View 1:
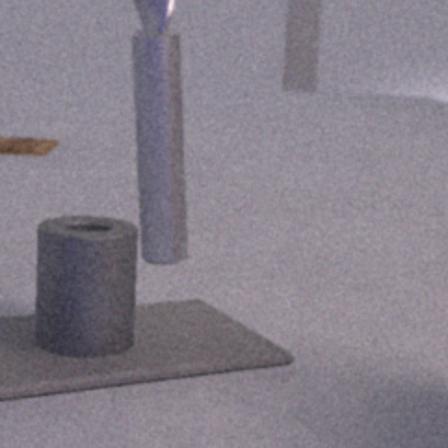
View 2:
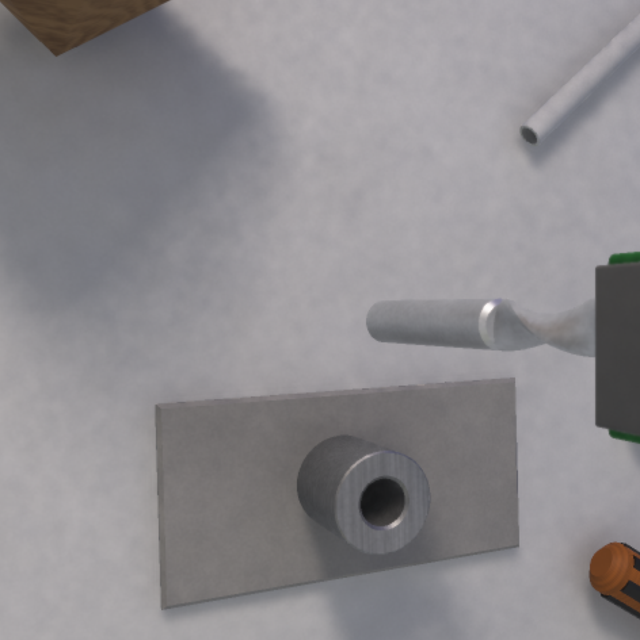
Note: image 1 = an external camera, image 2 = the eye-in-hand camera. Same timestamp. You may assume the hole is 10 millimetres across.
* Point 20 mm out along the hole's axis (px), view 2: x=425, y=524
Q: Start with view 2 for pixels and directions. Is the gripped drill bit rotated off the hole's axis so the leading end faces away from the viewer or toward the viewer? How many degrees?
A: Toward, 5 deg
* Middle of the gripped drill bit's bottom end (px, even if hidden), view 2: x=383, y=321
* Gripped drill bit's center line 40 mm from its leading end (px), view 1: x=156, y=42
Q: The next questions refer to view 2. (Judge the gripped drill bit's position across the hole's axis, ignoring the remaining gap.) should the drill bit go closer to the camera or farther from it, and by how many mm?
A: farther from the camera, 12 mm
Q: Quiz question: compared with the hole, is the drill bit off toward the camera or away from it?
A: Toward it
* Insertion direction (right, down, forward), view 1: [-0.05, 0.98, 0.17]
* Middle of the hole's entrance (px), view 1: x=88, y=225
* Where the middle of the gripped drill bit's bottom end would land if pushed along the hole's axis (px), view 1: x=164, y=269
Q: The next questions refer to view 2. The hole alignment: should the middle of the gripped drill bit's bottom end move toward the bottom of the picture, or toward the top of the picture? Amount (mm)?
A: Down, 36 mm
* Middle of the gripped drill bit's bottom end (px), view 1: x=164, y=259
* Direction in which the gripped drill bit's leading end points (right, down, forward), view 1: [0.04, 0.98, 0.21]
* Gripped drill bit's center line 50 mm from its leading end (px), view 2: x=532, y=325
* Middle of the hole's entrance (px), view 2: x=384, y=503
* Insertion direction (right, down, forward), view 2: [-0.45, 0.00, 0.89]
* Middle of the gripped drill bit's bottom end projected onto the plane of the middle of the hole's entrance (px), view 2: x=379, y=321
